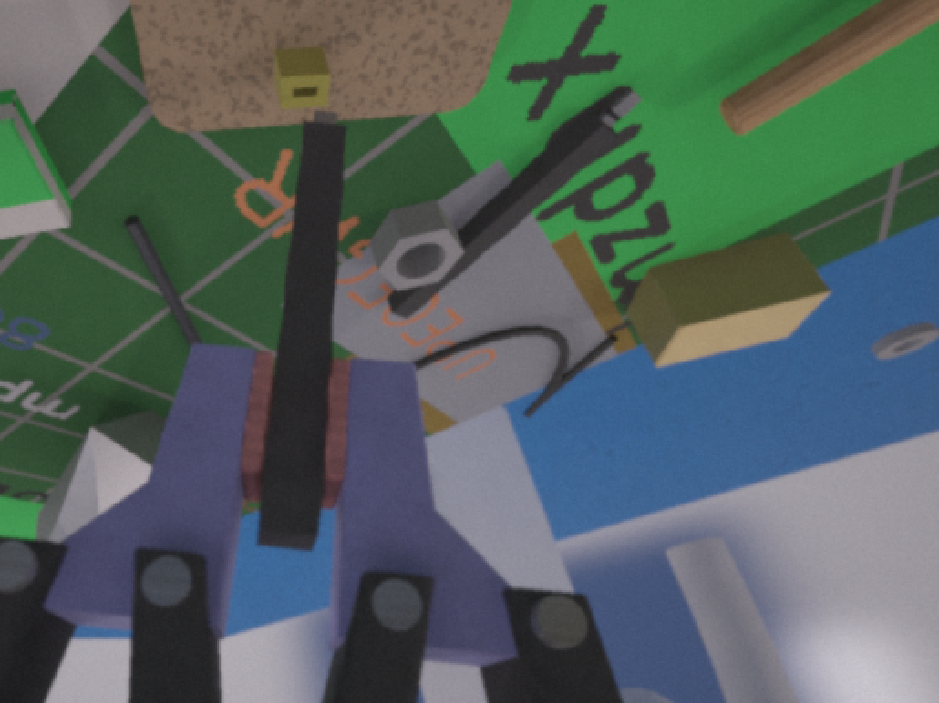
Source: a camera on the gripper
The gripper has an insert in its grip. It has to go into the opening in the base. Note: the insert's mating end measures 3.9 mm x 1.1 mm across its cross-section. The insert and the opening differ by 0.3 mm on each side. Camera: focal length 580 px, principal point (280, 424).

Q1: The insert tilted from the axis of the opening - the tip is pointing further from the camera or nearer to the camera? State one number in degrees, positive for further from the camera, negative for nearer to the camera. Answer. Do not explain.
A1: 4
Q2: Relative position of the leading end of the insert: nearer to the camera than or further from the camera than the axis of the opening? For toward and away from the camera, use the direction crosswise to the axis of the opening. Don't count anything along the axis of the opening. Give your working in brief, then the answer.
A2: Tip at (325, 114), opening at (305, 92)
Gap along the axis ≈ 6.3 mm
Pushed straight in, it lands at (319, 91)
Its miss has a component of 4.5 px further from the camera
Scale that way ≈ 5.34 px/mm
Offset = 4.5 / 5.34 = 0.8 mm
Answer: Further
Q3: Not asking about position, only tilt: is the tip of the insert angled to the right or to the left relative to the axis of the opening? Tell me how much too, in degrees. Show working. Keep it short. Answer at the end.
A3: Tip at (325, 114)
50 mm back along its center line: (303, 357)
If it were straight, that would be at (394, 355)
The difference has a component of 87.4 px to the left
At about 7.73 px/mm, that's 87.4 / 7.73 = 11.3 mm
Its back end leans asin(11.3 / 50) = 13° that way, so its tip points to the right
Answer: Right, 13°
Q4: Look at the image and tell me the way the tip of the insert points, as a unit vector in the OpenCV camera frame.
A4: [0.09, -0.88, 0.46]
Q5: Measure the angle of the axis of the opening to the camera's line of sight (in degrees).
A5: 34°
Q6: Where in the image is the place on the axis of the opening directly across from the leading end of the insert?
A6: (311, 114)
